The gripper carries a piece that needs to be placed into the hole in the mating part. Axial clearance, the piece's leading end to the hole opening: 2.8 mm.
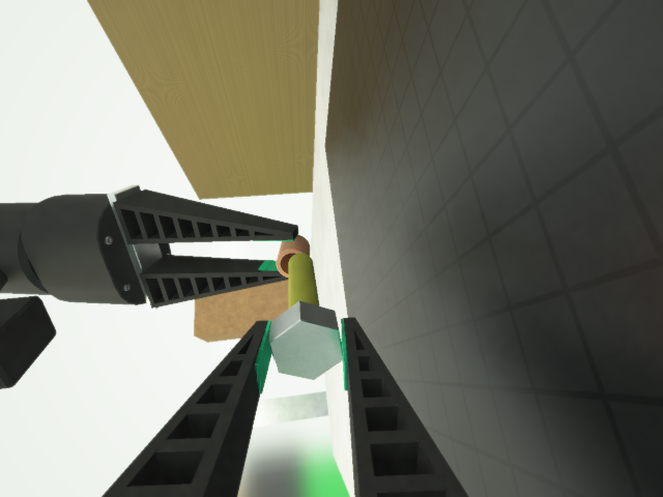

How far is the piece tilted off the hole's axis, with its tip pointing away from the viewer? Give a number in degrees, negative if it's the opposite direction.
+1
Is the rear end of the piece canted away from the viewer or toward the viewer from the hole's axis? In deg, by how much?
1° toward
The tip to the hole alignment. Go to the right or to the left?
Left
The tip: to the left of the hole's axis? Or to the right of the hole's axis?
Right
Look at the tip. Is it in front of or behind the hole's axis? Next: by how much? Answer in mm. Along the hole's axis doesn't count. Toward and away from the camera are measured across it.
2.1 mm in front
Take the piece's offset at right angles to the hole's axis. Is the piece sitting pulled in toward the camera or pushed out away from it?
Pulled in toward the camera, 2.1 mm.
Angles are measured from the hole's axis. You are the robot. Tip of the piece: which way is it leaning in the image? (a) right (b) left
b
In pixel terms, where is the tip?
x=300, y=264
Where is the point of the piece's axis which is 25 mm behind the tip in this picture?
x=302, y=285
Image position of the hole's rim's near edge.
x=294, y=253
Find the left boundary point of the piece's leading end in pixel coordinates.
x=288, y=263
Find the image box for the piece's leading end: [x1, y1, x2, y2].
[288, 253, 313, 275]
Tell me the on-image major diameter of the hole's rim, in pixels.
25
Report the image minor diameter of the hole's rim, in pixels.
22
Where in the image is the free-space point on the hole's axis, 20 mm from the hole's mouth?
x=290, y=281
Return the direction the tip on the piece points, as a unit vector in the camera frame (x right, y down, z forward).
[-0.13, -0.41, 0.90]
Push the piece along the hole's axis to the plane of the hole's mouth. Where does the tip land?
x=301, y=262
